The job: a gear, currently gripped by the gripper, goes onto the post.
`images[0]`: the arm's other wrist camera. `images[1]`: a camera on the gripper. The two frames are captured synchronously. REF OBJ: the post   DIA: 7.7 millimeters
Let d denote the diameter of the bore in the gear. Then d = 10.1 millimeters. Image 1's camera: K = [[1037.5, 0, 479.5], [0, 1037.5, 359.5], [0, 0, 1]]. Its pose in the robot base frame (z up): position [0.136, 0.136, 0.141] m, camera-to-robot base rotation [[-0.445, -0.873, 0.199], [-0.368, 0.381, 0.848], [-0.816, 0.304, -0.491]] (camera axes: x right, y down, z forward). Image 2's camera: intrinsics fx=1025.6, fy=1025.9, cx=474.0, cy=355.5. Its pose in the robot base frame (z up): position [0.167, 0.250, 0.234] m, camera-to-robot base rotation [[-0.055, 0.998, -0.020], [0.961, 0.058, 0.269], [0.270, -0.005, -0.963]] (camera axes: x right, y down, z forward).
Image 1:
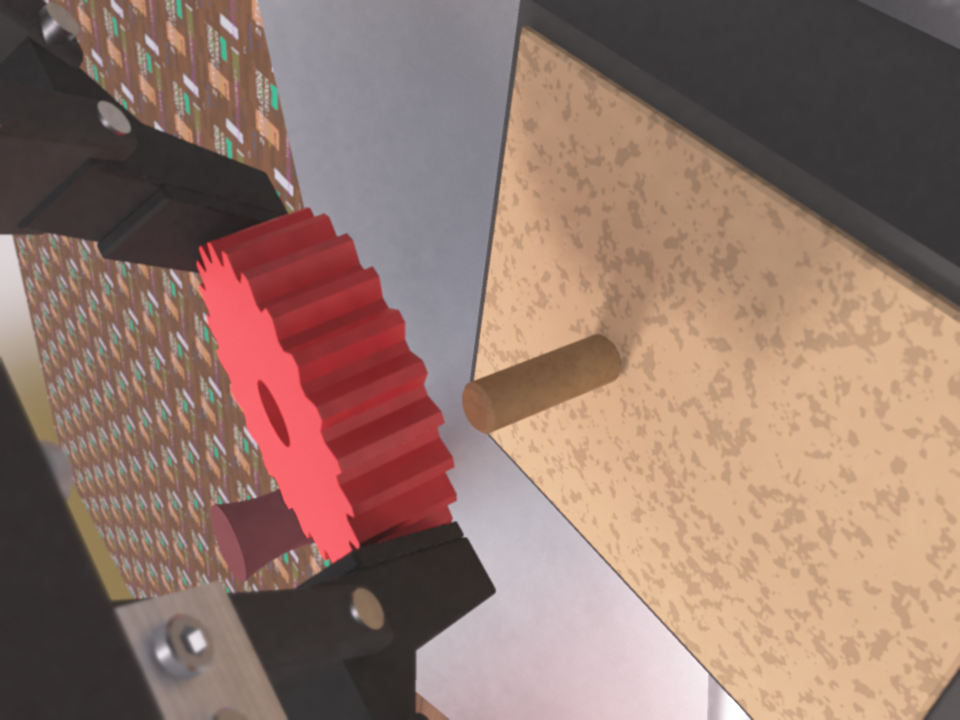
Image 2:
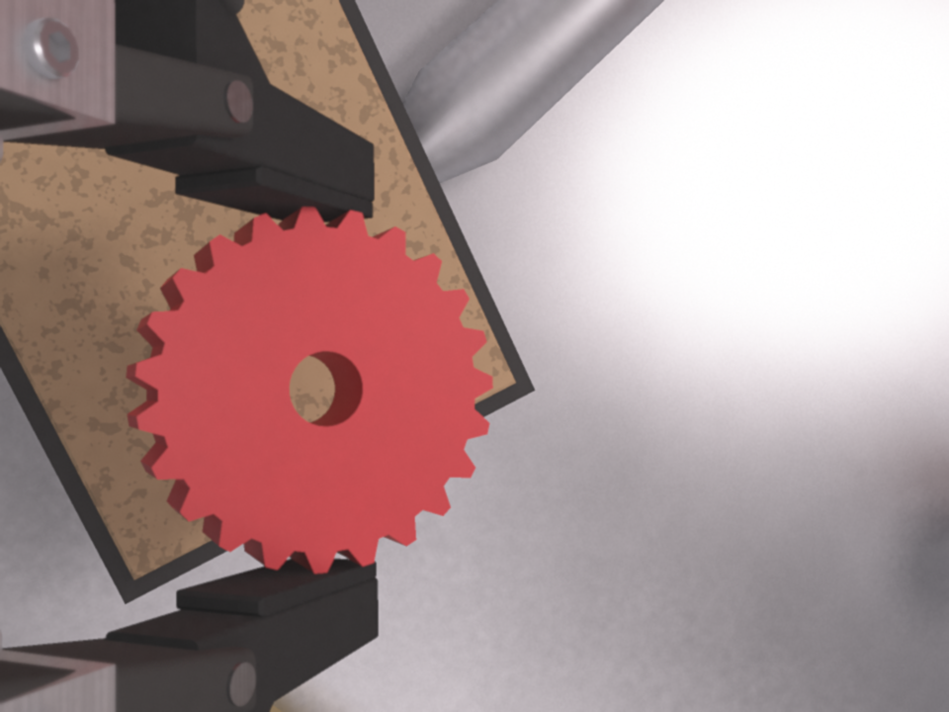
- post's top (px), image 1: (474, 409)
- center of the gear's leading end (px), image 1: (365, 373)
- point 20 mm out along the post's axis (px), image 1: (349, 459)
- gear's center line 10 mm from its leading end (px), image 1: (300, 401)
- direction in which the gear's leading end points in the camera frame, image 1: [0.84, -0.38, 0.38]
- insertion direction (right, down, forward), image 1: [0.82, -0.30, 0.49]
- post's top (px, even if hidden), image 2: (273, 313)
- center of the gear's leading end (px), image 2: (301, 389)
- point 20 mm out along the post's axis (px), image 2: (285, 307)
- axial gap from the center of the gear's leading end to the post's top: 11 mm
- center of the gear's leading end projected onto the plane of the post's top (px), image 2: (293, 387)
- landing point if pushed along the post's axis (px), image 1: (430, 349)
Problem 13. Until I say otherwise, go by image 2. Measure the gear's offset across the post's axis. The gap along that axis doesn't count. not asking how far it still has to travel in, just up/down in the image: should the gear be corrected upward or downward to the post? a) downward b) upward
b
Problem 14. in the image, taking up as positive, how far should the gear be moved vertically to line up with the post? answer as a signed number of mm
+11 mm
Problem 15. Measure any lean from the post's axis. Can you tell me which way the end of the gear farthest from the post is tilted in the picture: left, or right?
Right
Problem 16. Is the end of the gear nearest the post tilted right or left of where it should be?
left
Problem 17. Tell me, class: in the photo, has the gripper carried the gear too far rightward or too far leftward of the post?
It has carried it too far rightward.
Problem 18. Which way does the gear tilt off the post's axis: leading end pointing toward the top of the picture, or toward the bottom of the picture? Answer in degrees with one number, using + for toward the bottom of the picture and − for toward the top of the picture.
+2
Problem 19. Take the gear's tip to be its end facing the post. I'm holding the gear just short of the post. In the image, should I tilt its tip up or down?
Up
